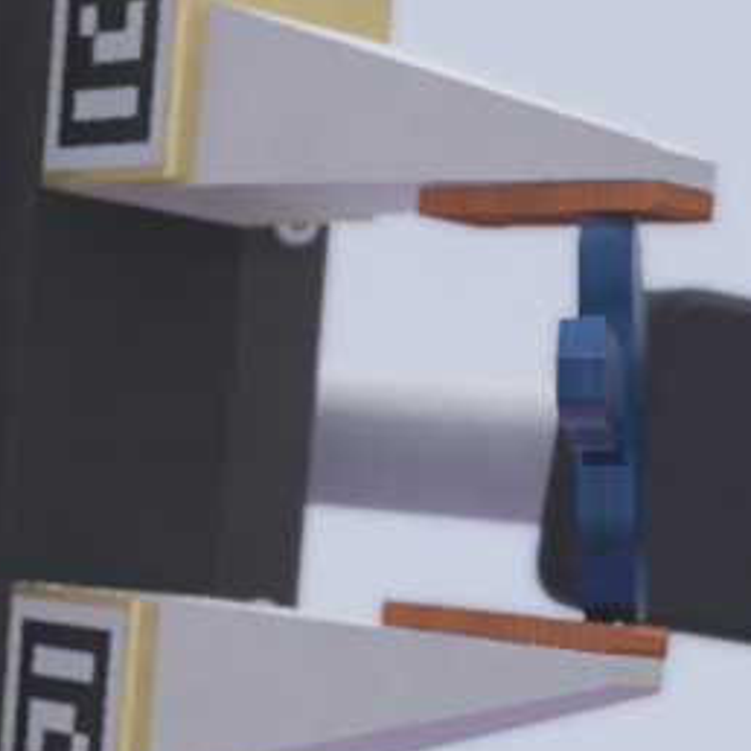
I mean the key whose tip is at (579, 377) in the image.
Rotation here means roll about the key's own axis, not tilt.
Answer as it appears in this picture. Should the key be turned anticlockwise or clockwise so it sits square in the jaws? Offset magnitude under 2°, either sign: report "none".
clockwise
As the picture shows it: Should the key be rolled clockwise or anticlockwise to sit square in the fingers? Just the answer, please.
clockwise
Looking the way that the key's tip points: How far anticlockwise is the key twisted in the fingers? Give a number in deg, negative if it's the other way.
-6
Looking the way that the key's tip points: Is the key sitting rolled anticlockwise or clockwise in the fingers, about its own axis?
clockwise
